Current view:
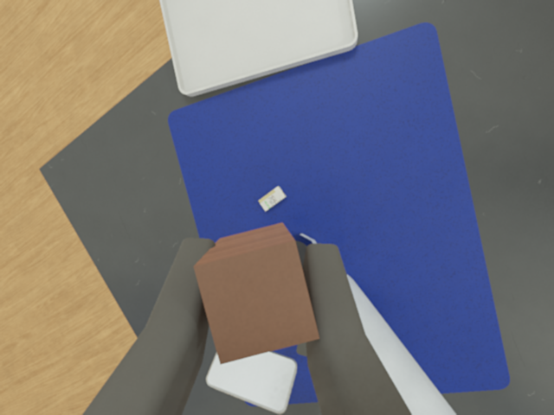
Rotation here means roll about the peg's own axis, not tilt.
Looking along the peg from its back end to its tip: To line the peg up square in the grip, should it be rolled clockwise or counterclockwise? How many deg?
17° clockwise
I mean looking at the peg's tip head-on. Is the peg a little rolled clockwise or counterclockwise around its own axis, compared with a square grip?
clockwise
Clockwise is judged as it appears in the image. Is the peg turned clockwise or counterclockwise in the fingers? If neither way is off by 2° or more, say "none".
counterclockwise
